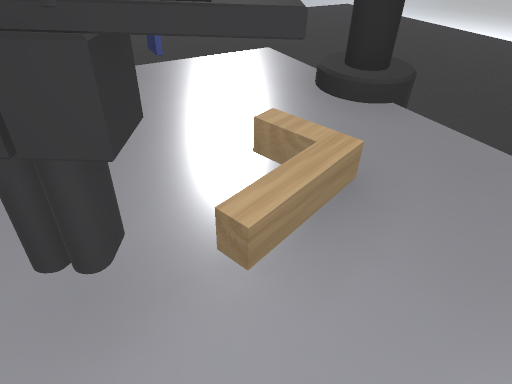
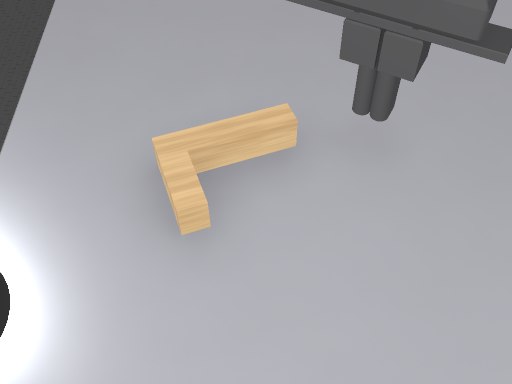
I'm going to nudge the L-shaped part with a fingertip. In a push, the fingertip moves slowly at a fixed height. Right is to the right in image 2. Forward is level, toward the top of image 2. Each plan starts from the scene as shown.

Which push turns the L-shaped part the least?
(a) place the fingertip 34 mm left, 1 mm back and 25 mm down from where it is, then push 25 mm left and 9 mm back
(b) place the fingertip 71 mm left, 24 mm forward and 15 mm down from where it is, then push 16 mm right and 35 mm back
(a)

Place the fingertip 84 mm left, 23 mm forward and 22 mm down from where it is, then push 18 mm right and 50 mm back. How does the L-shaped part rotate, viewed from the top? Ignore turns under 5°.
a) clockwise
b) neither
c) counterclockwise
a

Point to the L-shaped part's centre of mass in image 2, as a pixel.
[213, 157]
